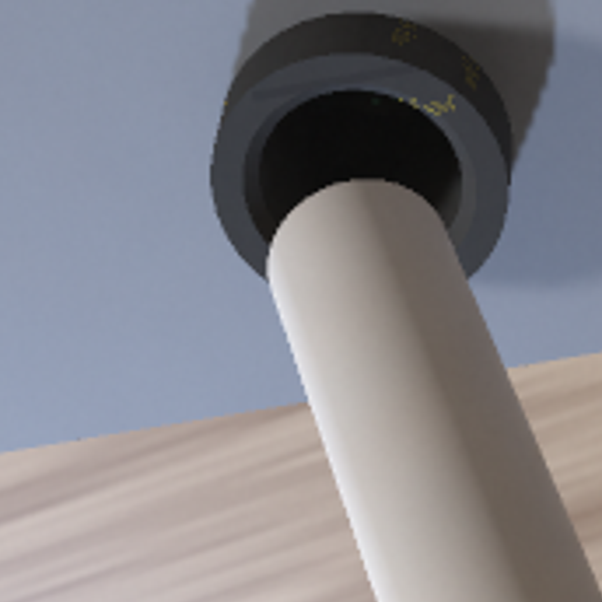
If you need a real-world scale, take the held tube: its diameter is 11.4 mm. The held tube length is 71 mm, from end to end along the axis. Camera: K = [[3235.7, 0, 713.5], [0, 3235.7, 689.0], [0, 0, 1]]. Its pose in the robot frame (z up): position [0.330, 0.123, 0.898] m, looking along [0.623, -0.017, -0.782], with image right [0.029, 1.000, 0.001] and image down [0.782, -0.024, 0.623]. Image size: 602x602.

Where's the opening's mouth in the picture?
(359, 188)
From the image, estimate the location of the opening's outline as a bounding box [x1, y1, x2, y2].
[258, 97, 461, 276]
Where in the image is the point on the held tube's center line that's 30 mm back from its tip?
(464, 534)
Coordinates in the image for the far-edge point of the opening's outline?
(345, 274)
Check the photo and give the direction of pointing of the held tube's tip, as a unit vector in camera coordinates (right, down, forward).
[-0.28, -0.60, 0.75]
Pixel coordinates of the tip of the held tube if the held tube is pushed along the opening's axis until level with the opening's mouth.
(373, 171)
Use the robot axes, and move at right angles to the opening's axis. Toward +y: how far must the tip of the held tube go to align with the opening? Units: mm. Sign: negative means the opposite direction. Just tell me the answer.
-1.0
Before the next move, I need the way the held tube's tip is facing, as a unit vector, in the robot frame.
[-0.01, -0.27, -0.96]
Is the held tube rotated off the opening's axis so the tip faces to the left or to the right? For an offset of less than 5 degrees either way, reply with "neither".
Left
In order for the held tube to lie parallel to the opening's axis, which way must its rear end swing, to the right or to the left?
Left
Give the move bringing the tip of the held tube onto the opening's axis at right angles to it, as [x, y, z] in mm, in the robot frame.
[1.2, -1.0, 0.0]
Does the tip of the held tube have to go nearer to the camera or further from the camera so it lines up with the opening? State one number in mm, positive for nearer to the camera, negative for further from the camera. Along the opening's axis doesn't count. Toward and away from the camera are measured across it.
-1.4
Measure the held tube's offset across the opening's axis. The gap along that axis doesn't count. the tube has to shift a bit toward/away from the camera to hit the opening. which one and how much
away, 1.4 mm
